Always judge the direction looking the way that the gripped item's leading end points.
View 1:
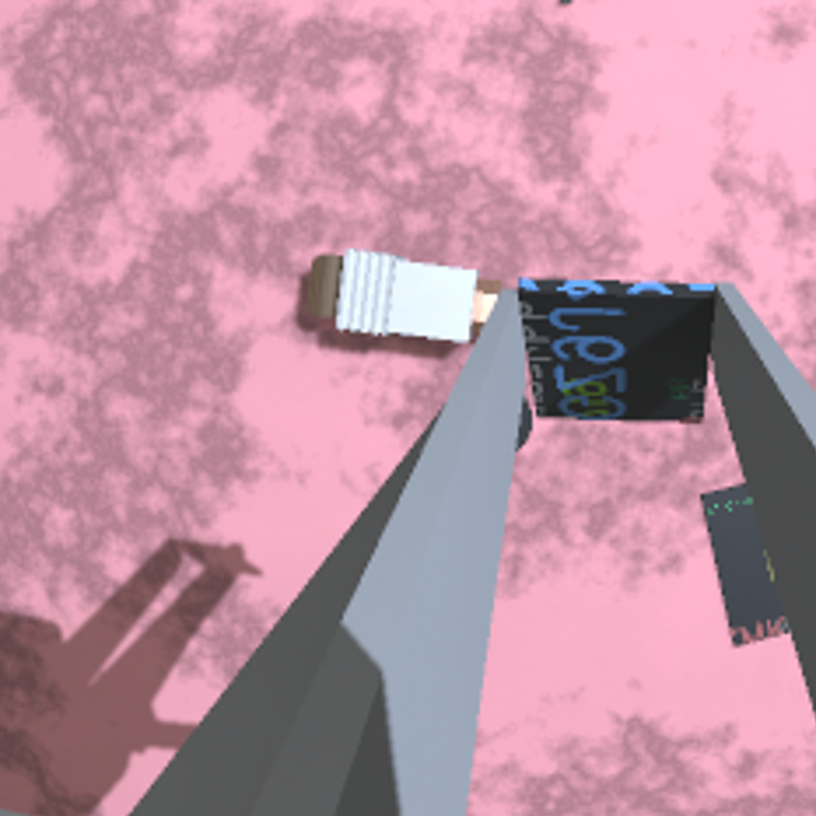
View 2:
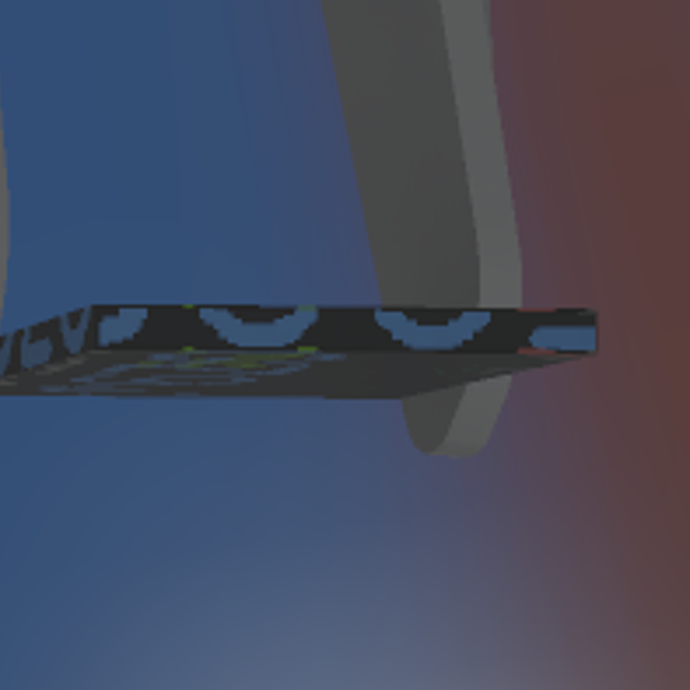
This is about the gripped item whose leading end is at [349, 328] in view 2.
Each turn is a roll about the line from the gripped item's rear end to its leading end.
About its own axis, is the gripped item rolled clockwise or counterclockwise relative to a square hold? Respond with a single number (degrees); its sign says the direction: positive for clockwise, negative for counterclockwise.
5
